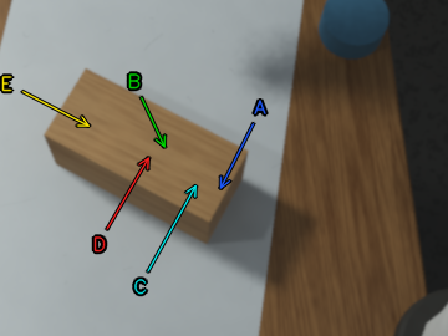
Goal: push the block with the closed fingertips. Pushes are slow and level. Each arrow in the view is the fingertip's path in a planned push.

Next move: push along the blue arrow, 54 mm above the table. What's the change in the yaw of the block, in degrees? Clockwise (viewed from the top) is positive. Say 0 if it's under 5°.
24
